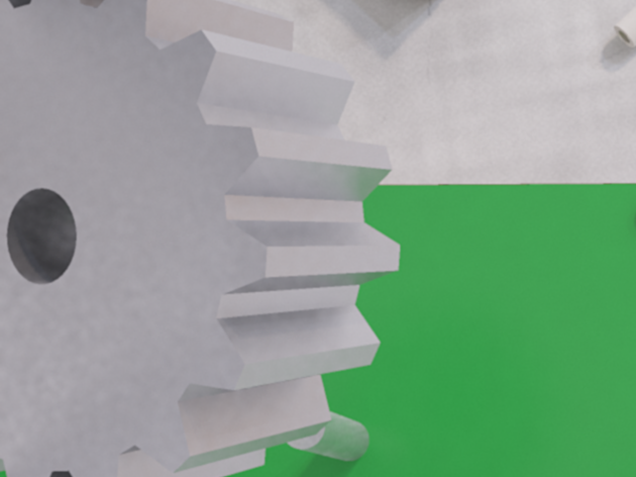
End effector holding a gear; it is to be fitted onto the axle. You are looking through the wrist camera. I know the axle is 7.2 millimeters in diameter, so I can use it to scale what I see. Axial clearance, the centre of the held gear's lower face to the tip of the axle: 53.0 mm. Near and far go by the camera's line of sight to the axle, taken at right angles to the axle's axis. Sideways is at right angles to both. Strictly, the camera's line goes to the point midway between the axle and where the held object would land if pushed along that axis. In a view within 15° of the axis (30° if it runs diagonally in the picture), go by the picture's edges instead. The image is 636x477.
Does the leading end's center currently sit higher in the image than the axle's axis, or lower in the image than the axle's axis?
Higher
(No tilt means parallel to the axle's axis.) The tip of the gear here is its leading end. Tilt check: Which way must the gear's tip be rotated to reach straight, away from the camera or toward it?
The tip must be rotated 11° away from the camera.
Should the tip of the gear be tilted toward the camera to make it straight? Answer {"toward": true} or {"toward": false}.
{"toward": false}
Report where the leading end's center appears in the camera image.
x=196, y=236
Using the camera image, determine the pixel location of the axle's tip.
x=303, y=426
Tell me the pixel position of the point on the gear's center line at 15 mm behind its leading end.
x=98, y=236
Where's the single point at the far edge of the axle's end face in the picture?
x=283, y=416
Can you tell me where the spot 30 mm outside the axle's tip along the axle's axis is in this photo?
x=232, y=403
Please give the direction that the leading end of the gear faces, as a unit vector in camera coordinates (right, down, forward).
[0.43, 0.00, 0.90]
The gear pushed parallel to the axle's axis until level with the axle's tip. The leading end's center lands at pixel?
x=328, y=321
